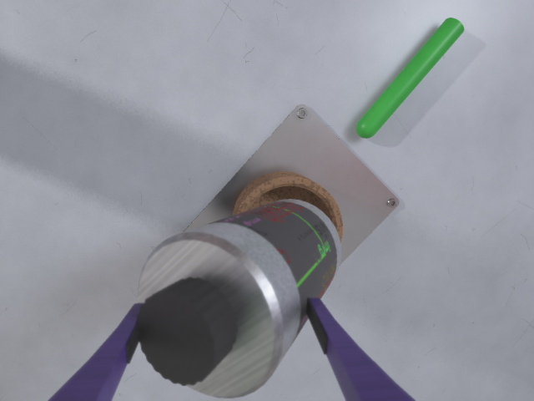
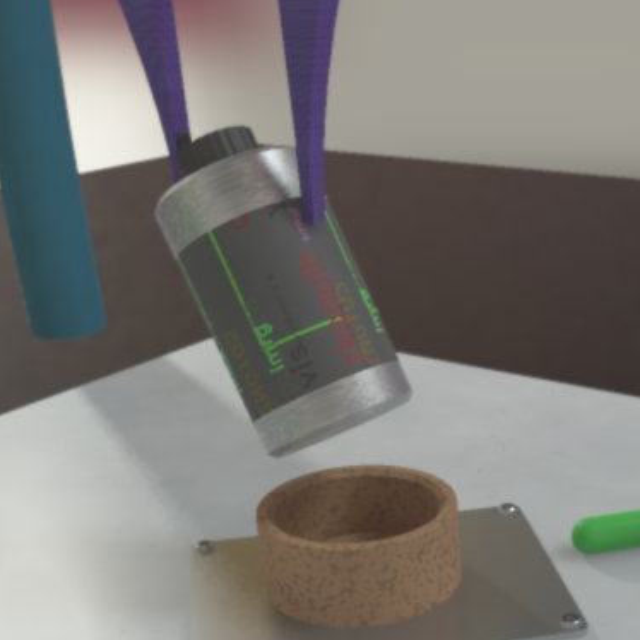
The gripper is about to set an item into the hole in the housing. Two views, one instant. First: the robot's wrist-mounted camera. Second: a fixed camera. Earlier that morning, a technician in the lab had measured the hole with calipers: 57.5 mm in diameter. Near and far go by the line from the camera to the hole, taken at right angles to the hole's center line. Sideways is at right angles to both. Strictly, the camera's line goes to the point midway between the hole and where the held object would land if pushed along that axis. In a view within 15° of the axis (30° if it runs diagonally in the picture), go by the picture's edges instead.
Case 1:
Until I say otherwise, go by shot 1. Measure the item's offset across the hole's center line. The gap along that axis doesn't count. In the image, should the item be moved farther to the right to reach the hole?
Yes

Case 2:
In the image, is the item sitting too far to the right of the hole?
No

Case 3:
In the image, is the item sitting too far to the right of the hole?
No

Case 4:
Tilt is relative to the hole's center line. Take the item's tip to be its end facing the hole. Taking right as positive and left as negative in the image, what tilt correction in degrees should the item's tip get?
-24°

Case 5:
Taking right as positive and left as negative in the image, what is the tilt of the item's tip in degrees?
24°

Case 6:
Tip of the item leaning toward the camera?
No
